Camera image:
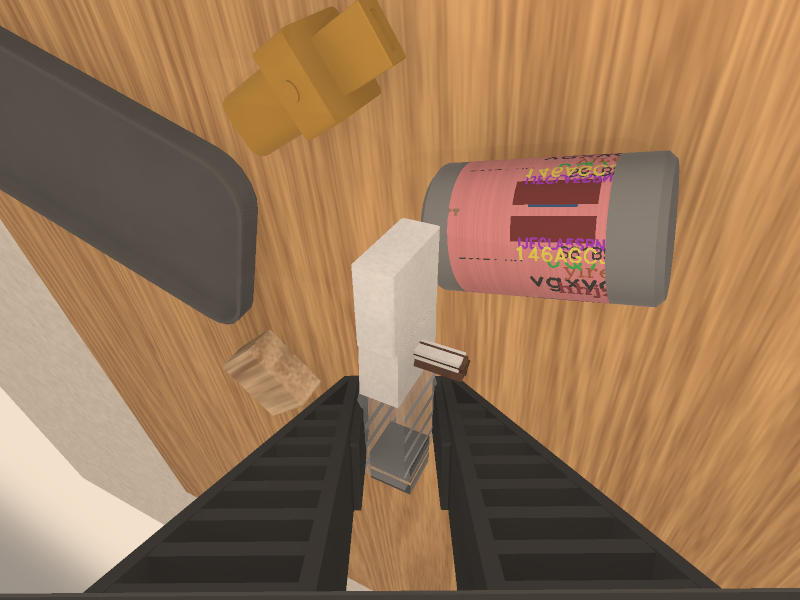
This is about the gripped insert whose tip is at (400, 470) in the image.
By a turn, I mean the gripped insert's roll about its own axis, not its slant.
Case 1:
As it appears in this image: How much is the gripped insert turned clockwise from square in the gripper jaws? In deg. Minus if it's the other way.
27.0
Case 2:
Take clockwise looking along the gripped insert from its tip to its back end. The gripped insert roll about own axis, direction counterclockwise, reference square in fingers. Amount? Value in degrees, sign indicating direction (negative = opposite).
27.0
